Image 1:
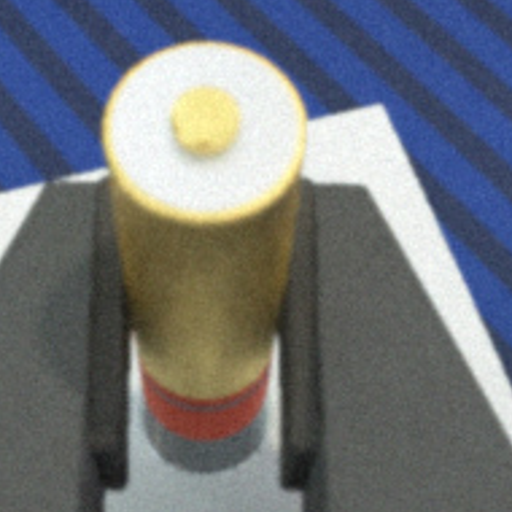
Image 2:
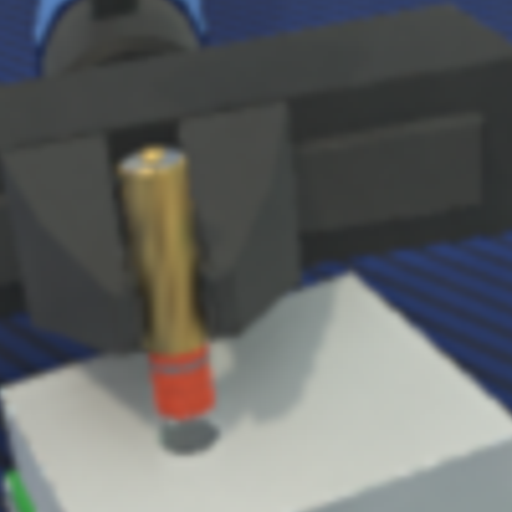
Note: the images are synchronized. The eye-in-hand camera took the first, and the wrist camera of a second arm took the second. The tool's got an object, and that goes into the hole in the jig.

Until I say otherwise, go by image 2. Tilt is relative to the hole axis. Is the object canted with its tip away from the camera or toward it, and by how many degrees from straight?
Tip toward the camera, 10°
